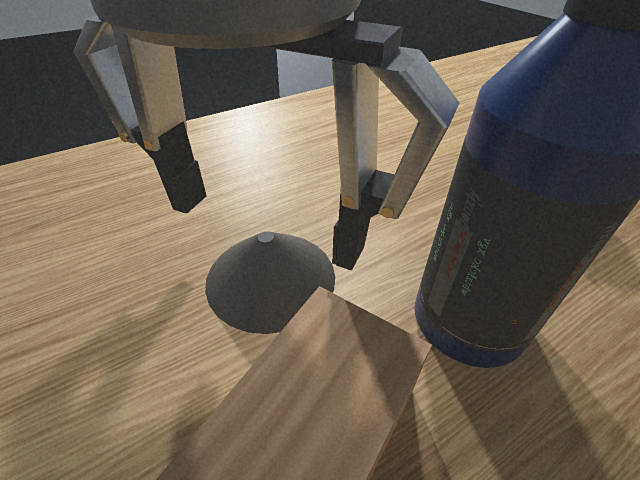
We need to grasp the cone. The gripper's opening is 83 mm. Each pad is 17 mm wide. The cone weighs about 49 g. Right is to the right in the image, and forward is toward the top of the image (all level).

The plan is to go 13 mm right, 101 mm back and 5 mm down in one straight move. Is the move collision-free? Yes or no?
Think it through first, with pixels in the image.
Path of the gripper's tip: (263, 227) to (272, 448)
Height above the table: 40 mm to 35 mm
After 19 mm, a finger hits the block at (339, 297).
Answer: No
